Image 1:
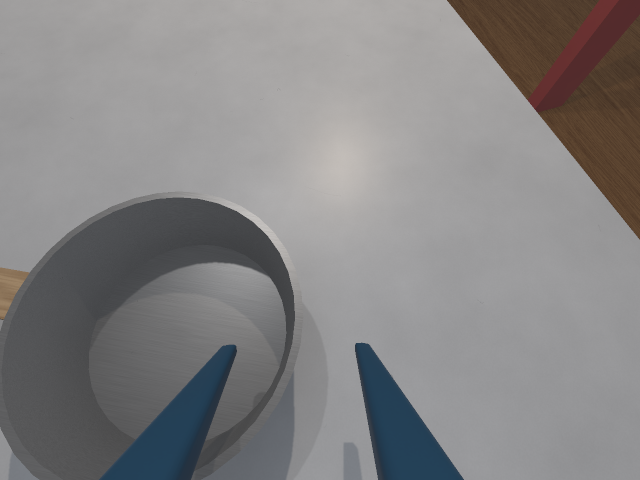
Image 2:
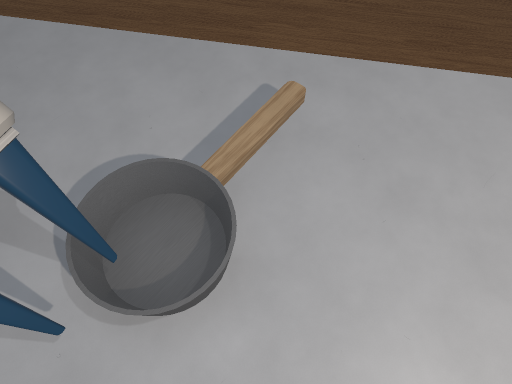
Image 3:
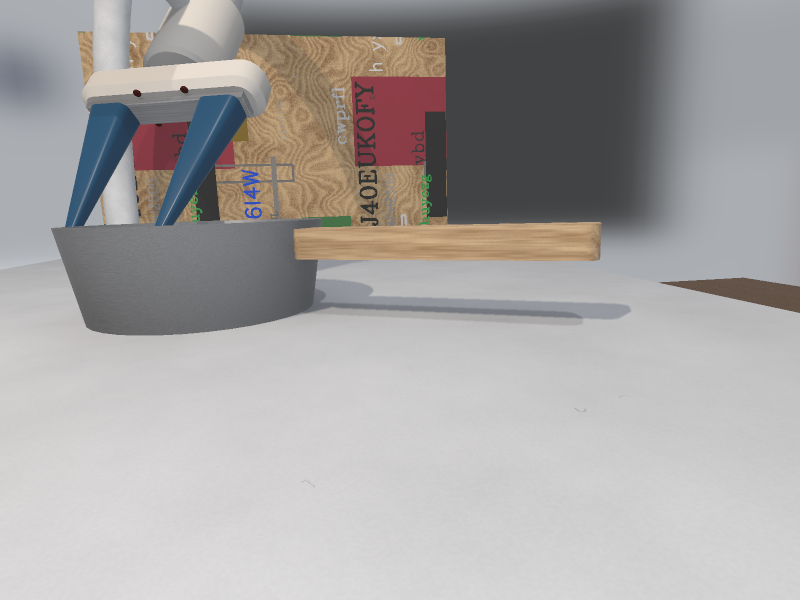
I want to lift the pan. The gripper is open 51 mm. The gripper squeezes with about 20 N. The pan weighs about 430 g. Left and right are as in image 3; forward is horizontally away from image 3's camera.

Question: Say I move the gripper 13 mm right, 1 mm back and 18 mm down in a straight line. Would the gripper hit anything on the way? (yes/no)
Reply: no
